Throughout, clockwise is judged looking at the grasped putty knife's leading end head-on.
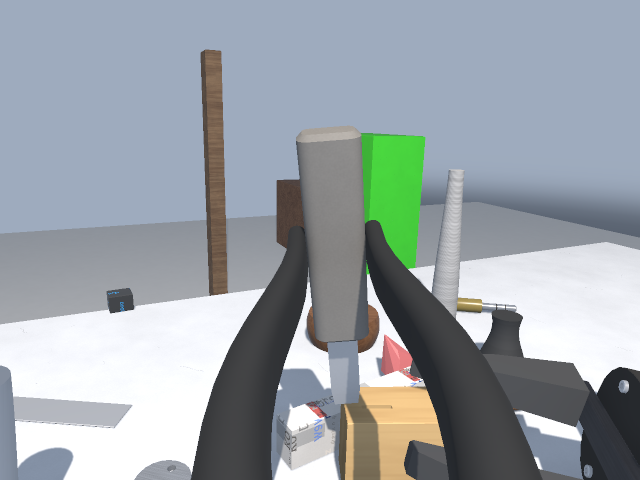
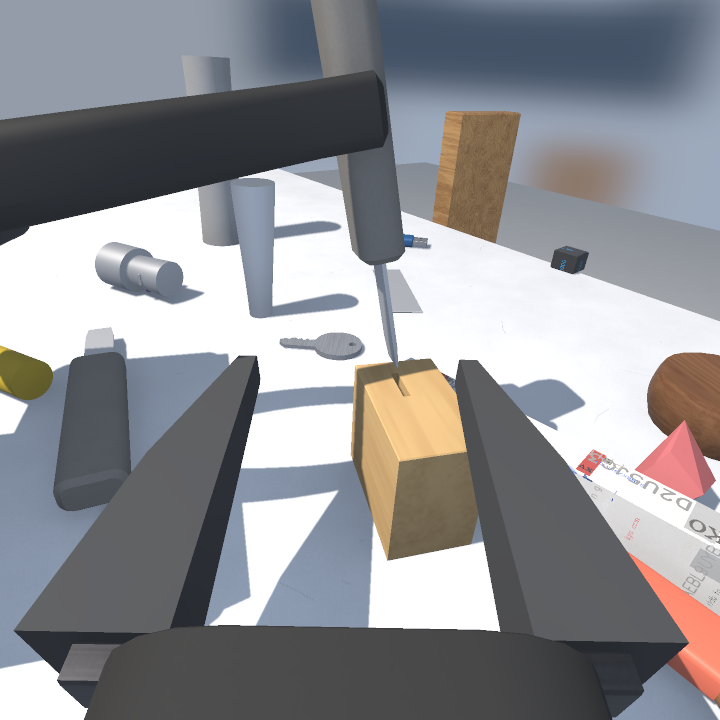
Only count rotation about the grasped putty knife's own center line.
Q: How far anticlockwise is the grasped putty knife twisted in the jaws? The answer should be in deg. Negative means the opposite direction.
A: 0.0
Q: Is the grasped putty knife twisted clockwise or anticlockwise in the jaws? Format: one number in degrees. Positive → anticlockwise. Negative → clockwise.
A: 0.0
